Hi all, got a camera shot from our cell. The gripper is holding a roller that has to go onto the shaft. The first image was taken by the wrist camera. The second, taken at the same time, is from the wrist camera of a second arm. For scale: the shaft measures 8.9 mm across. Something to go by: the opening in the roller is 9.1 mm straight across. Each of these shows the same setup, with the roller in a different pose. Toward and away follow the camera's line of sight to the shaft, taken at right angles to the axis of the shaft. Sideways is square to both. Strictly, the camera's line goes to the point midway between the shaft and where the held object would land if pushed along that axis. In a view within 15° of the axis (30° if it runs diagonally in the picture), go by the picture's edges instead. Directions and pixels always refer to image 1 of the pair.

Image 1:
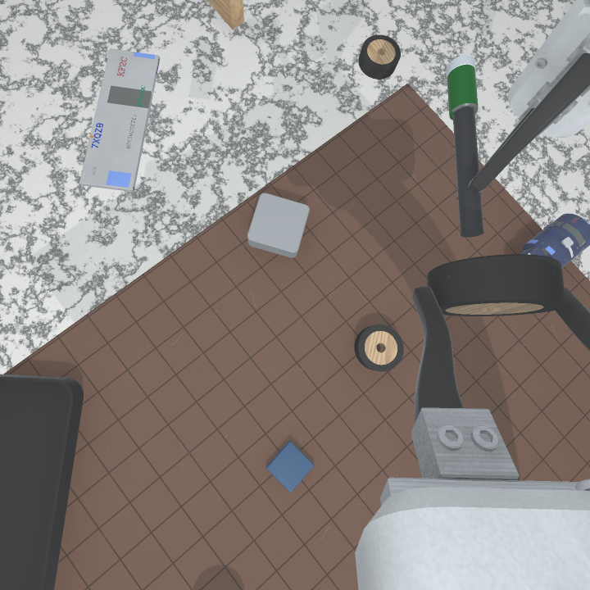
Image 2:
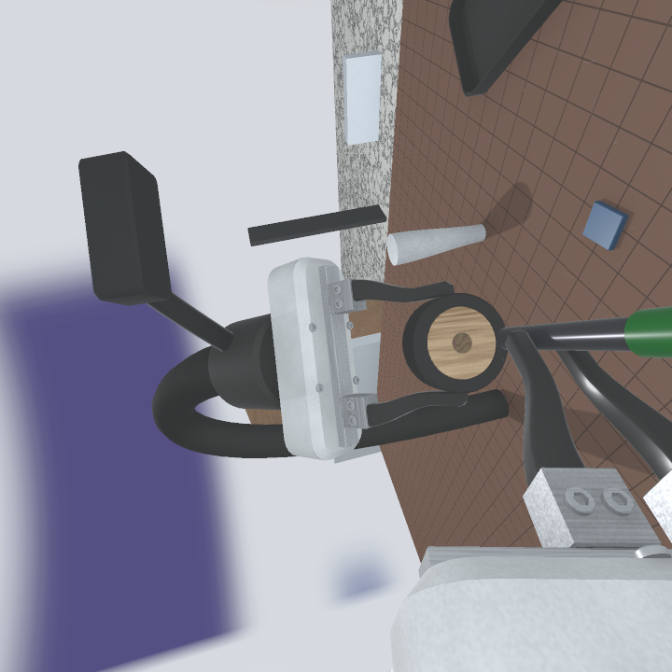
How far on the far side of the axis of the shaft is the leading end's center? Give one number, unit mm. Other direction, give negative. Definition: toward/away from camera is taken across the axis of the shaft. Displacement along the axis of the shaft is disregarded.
-8
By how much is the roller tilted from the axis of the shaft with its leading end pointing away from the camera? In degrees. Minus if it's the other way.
0
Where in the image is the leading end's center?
[488, 270]

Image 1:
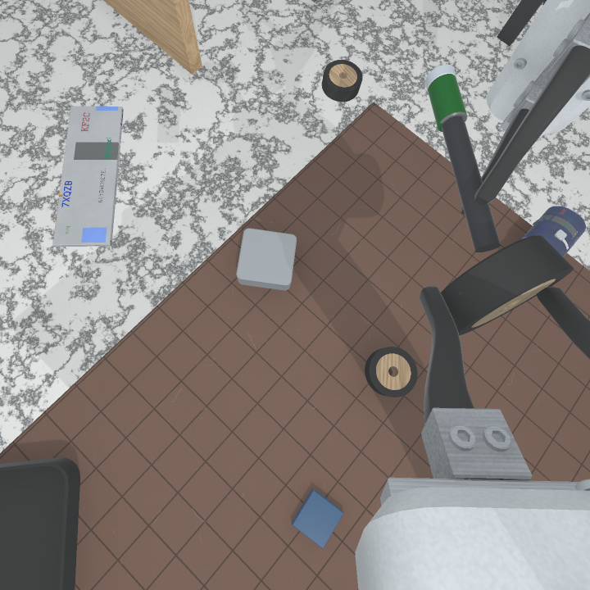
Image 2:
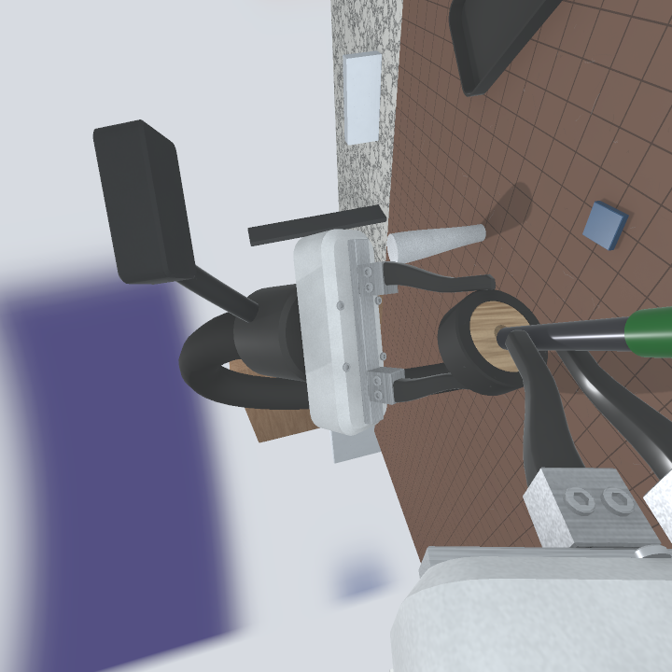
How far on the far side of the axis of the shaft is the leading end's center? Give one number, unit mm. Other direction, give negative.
+3
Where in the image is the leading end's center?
[484, 272]

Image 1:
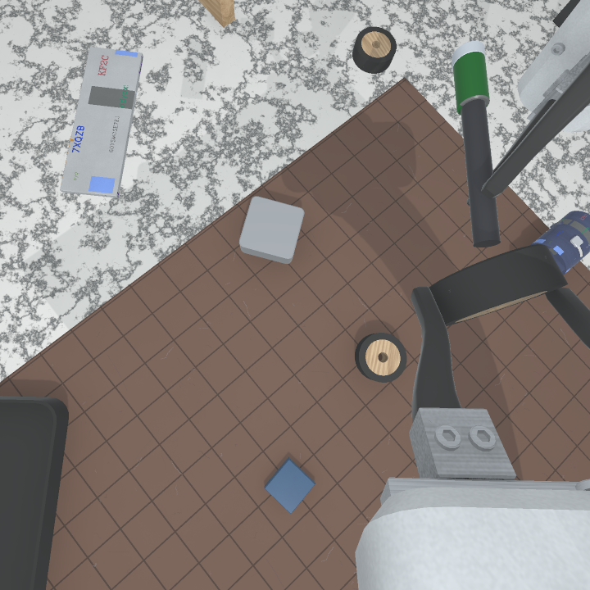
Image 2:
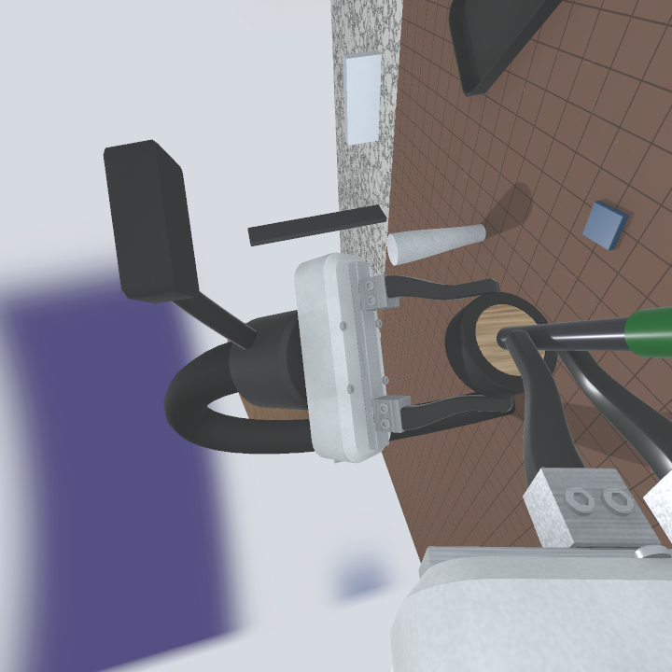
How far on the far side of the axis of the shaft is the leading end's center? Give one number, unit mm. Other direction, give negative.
+7
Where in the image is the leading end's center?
[480, 271]
